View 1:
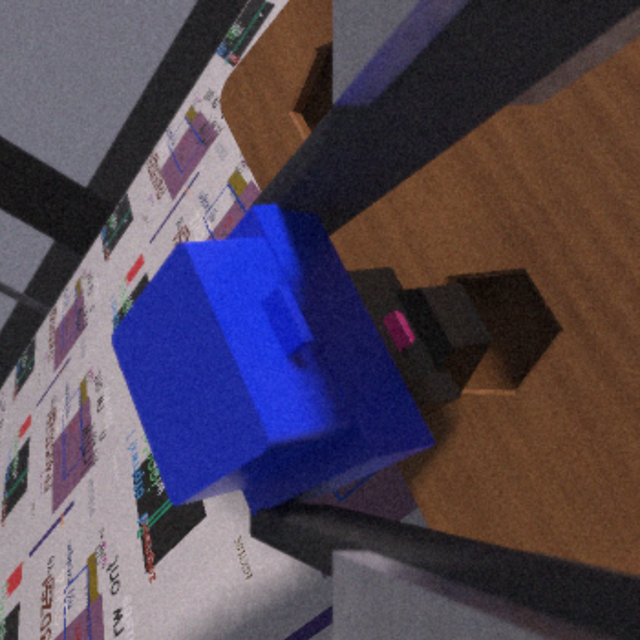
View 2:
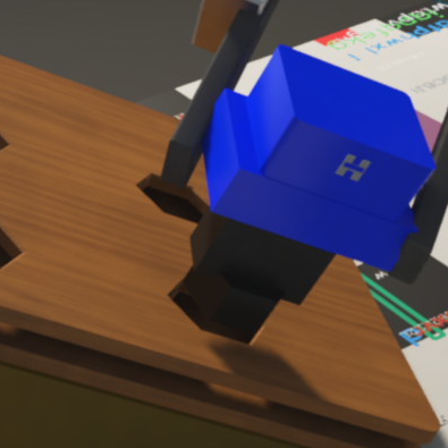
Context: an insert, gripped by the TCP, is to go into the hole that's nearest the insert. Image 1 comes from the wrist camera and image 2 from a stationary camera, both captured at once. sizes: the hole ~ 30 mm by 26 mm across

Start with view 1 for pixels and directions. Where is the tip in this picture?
[433, 340]
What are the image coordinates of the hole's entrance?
[479, 333]
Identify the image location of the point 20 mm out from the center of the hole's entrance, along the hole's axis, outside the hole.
[435, 334]
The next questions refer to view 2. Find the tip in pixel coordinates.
[226, 298]
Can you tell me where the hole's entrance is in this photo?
[216, 310]
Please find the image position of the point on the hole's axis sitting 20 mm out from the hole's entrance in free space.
[247, 253]
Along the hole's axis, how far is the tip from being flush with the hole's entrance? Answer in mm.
7.8 mm
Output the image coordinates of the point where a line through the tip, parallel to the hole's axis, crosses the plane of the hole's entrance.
[214, 320]
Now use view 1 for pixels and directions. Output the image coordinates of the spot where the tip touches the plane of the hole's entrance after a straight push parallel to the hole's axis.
[449, 340]
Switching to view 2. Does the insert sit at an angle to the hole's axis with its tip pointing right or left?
Left
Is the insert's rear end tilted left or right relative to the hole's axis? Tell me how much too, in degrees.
Right, 5°
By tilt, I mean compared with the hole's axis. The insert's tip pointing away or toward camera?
away
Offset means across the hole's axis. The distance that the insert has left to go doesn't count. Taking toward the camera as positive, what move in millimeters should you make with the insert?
-6.5 mm
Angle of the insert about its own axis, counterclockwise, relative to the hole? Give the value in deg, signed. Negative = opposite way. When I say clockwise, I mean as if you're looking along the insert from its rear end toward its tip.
0
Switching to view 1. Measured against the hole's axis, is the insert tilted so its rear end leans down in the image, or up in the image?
Down
